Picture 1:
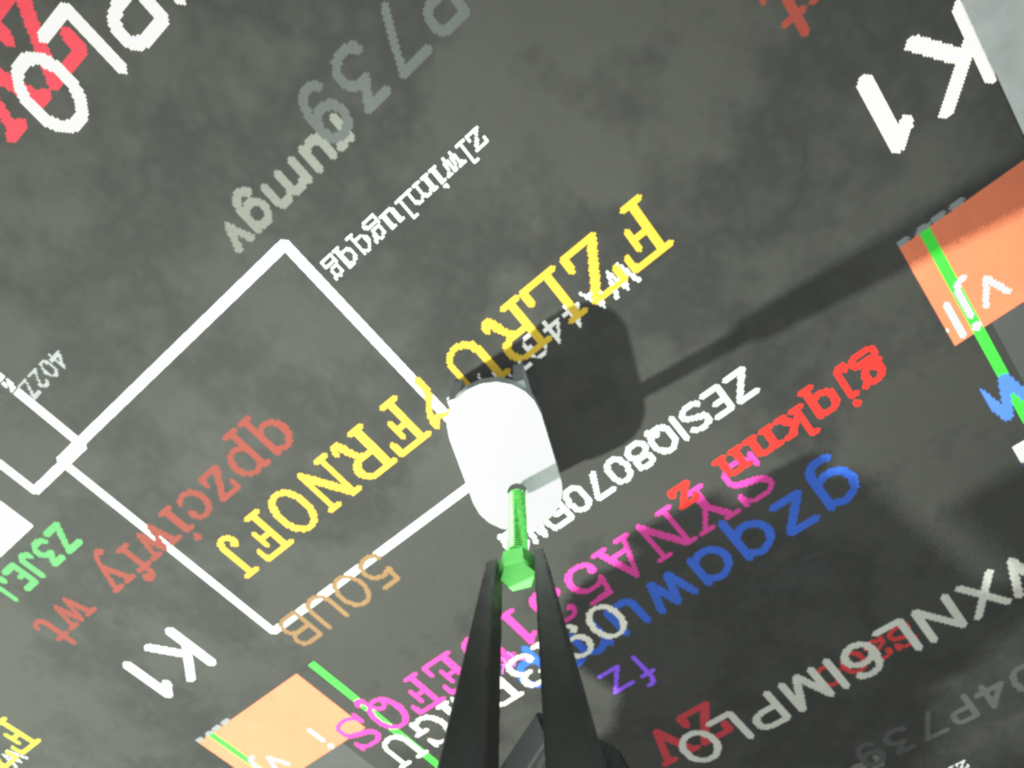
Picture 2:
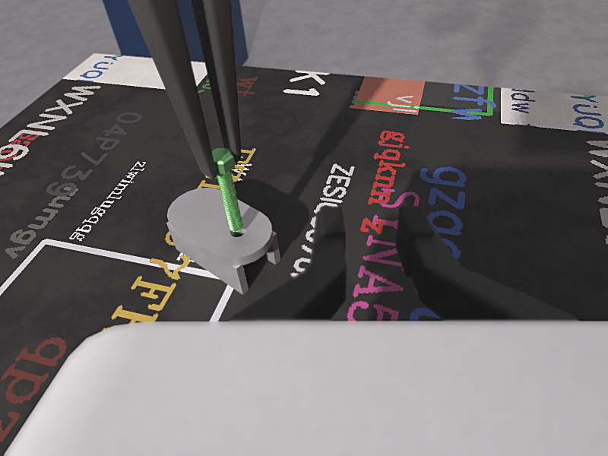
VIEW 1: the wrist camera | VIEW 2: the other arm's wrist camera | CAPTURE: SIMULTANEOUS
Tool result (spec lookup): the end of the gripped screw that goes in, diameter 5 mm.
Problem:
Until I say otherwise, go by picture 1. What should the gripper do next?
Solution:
It's lined up and straight, so slide it straight in.
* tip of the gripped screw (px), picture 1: [517, 496]
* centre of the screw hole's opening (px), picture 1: [517, 491]
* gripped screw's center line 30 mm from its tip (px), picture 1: [517, 568]
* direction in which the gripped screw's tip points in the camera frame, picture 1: [0.00, -0.33, 0.94]
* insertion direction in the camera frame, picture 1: [0.00, -0.34, 0.94]
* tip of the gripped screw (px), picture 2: [236, 227]
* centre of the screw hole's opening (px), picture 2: [237, 231]
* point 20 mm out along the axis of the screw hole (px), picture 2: [228, 190]
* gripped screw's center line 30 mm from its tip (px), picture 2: [221, 161]
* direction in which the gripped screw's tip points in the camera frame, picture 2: [0.07, 0.70, 0.71]
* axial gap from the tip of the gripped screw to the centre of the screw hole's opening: 2 mm
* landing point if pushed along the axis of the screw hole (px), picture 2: [237, 231]
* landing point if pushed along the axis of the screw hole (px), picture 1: [516, 492]
